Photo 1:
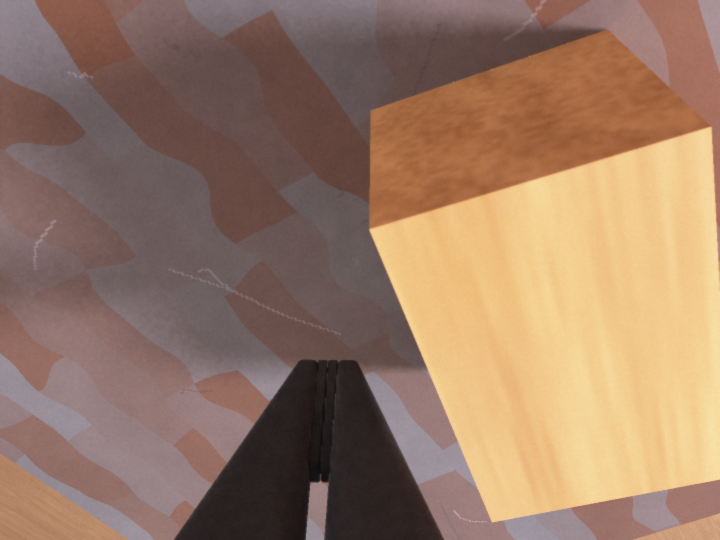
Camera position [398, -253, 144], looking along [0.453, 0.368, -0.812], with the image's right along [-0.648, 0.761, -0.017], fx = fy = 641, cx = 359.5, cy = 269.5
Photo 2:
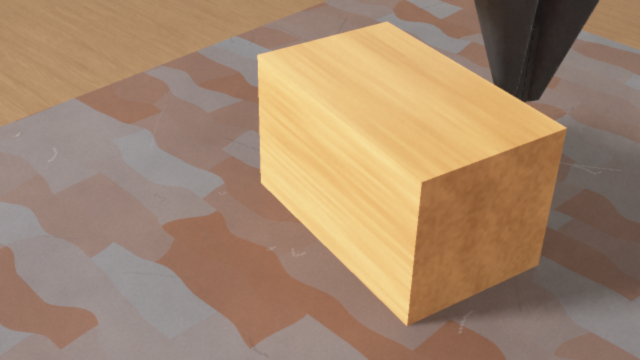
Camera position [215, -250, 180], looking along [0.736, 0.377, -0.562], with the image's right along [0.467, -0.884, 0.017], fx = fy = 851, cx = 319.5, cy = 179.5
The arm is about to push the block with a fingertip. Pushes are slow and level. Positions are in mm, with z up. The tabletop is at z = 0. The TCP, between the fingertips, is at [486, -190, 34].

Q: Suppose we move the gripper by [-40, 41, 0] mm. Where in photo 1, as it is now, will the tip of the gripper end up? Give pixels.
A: [572, 359]

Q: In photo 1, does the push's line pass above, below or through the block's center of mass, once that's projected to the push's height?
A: Below it

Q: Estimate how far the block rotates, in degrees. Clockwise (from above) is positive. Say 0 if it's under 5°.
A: -36

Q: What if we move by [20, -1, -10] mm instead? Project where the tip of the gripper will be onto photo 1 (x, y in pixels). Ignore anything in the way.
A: [281, 381]

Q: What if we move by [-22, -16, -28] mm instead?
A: [339, 208]

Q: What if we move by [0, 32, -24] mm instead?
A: [420, 362]

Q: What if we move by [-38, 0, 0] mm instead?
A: [440, 271]
